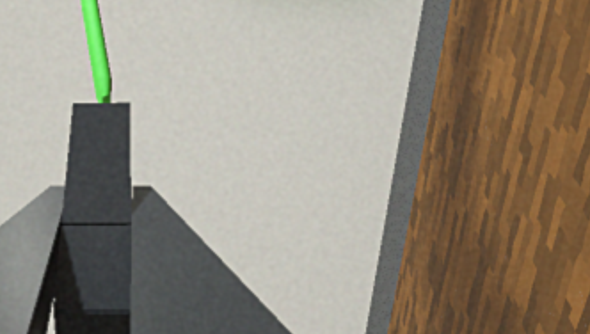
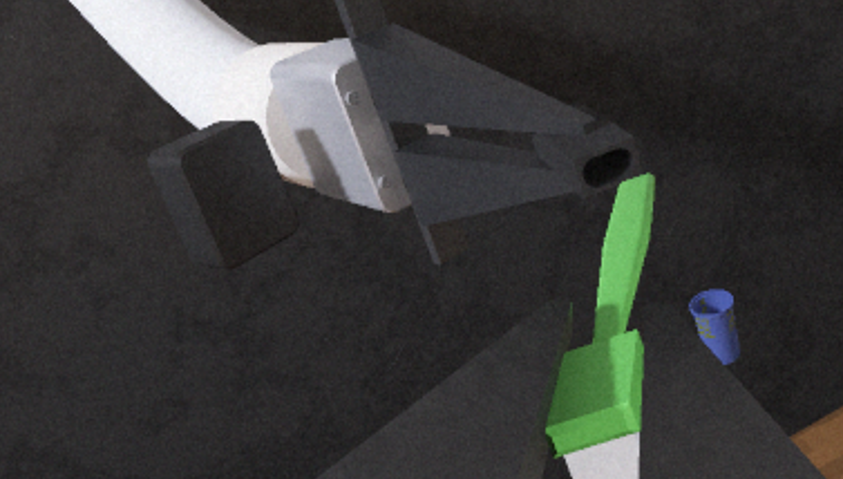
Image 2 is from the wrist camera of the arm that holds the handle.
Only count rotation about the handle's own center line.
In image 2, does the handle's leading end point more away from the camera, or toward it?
Away
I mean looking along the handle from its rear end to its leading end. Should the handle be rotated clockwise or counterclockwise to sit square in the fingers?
Clockwise
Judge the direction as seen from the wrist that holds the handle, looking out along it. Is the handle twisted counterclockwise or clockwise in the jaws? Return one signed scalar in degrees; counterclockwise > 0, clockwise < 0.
21
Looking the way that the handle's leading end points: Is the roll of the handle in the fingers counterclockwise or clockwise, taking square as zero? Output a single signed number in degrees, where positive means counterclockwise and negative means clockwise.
21
